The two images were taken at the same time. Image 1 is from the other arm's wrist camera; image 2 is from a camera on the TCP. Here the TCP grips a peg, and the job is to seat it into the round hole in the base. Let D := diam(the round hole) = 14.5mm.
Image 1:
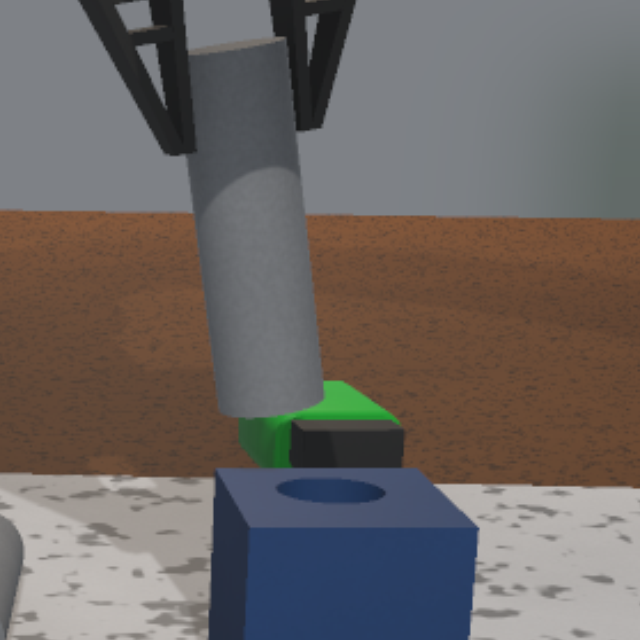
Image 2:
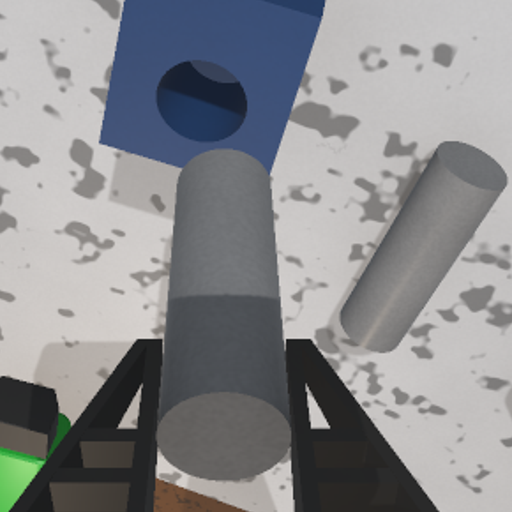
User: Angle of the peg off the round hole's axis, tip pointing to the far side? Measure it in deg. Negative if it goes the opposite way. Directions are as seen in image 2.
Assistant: +3
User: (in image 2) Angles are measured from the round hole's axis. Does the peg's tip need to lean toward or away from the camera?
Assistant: It needs to lean toward the camera.
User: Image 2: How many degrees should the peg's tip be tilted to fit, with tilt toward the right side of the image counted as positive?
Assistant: 10°
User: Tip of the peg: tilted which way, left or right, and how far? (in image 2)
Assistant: 10° to the left
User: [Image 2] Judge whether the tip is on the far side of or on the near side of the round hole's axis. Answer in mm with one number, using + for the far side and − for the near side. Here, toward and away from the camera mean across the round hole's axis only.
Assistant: +6.6
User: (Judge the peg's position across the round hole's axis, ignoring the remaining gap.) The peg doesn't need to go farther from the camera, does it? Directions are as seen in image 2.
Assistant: No, it doesn't.
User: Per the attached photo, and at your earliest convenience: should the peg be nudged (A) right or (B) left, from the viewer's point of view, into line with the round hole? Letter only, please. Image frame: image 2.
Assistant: B
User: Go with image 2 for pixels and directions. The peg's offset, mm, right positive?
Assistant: 7.7 mm
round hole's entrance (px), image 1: (330, 490)
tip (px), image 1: (271, 402)
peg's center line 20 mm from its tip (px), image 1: (253, 253)
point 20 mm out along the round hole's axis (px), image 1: (340, 338)
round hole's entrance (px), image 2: (201, 102)
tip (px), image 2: (223, 188)
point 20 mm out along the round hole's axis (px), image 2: (172, 173)
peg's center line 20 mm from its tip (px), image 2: (223, 276)
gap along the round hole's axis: 10.3 mm
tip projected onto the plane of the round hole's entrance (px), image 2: (235, 152)
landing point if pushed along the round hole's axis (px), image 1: (267, 477)
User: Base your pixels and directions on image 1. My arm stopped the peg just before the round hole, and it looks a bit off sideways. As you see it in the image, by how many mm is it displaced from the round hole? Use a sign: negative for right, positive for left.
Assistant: +8.5 mm
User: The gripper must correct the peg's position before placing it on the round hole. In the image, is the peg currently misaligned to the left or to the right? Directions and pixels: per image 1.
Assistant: To the left
